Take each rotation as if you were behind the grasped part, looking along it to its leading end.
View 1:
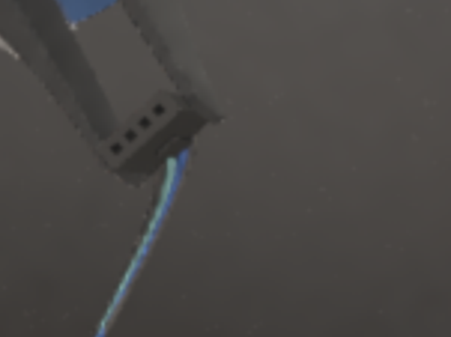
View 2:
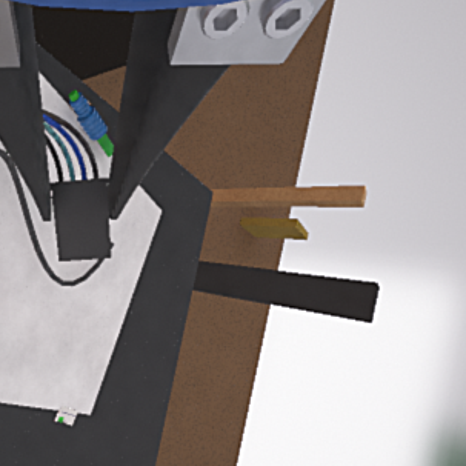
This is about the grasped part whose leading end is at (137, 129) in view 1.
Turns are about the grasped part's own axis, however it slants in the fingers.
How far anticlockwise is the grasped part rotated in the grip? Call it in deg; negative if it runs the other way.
-5
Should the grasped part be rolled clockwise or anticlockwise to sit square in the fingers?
anticlockwise
